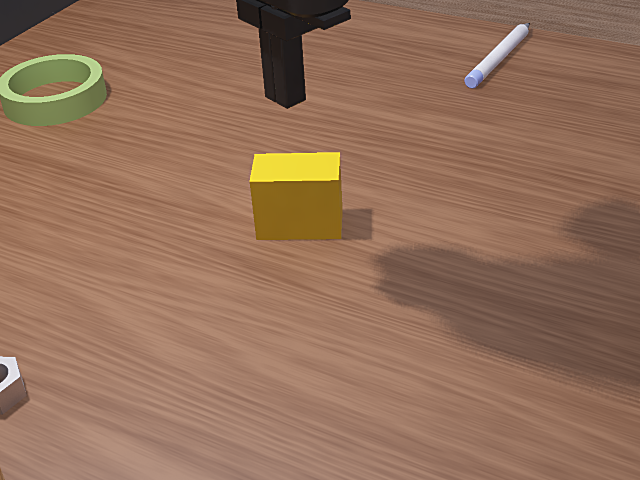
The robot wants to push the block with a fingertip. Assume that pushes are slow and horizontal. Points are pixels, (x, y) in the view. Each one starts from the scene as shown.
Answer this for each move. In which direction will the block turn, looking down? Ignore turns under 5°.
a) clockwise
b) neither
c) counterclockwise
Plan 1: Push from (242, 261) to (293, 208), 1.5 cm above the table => a
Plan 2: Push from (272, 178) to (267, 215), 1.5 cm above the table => c
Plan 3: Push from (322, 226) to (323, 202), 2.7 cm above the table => c
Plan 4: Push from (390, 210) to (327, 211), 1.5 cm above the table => b
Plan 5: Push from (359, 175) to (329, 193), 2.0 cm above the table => a
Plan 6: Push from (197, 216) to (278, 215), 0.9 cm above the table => b
